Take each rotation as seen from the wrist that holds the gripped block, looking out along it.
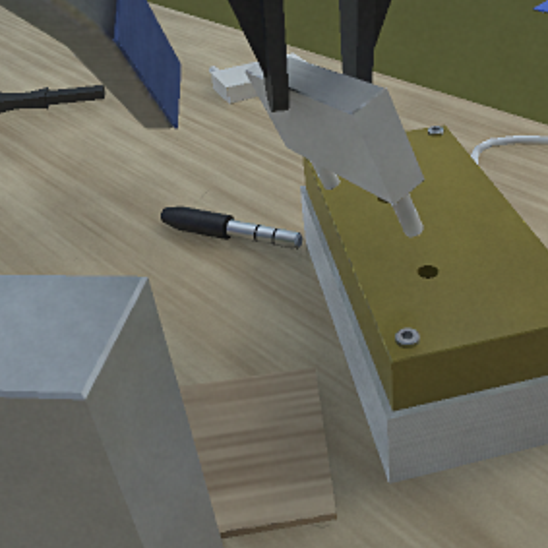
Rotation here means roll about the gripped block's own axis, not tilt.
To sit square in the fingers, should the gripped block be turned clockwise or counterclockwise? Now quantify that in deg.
21° clockwise
